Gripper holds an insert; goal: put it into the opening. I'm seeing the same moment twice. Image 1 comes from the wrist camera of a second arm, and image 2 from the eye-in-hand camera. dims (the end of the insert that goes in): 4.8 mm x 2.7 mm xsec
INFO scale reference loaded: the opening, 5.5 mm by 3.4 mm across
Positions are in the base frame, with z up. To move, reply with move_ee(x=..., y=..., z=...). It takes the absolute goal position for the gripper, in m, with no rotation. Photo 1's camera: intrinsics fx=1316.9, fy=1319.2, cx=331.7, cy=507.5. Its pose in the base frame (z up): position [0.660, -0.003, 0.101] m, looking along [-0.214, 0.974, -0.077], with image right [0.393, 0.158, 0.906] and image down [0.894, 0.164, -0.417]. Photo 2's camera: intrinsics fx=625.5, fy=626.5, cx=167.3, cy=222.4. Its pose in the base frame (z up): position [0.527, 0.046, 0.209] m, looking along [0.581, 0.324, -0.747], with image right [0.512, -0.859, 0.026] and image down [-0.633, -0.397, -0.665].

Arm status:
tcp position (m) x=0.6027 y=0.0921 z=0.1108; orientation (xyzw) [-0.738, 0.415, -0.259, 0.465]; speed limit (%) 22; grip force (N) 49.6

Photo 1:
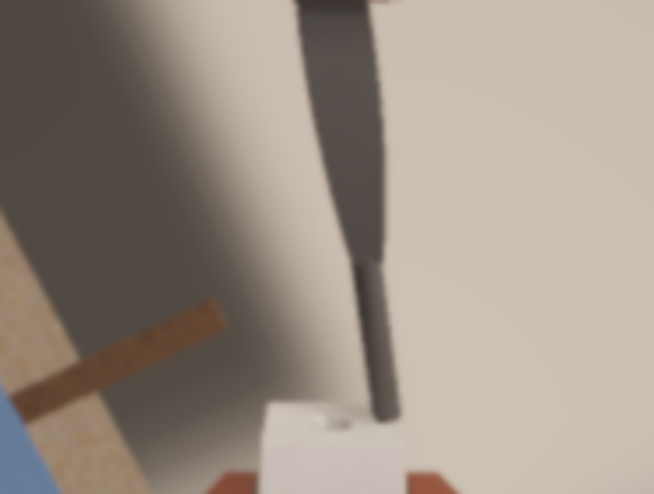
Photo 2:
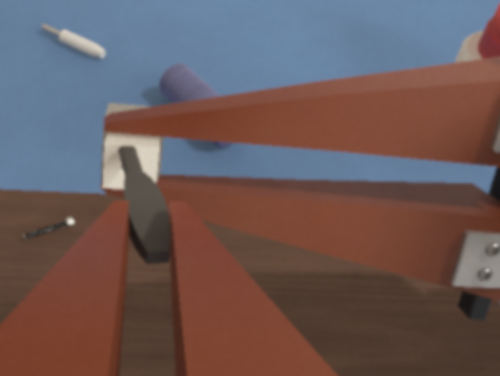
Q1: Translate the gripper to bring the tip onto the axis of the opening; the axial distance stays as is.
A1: move_ee(x=0.6013, y=0.0903, z=0.1062)
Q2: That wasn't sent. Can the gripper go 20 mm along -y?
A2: move_ee(x=0.6027, y=0.0721, z=0.1108)
